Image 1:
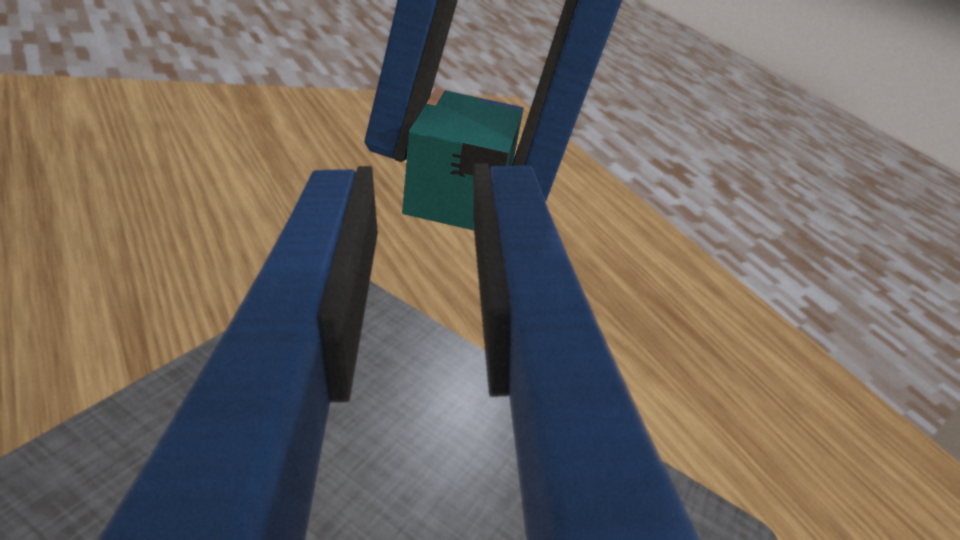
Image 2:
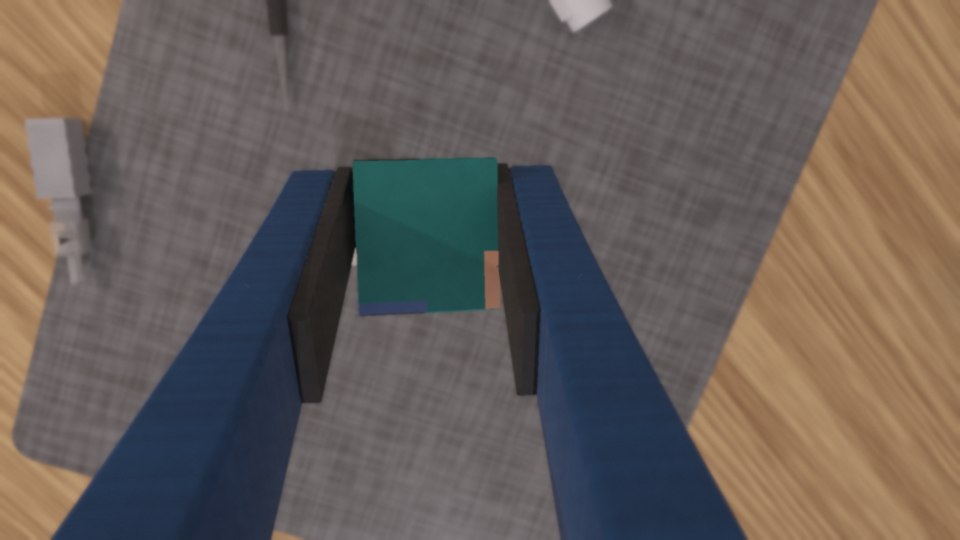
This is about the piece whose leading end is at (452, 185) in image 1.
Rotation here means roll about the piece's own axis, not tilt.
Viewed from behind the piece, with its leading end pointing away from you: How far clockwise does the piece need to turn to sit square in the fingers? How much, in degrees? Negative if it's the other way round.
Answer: -6
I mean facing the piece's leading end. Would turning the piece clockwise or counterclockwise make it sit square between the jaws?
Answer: clockwise
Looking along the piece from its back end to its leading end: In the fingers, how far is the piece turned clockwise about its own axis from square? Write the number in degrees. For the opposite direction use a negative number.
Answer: 6
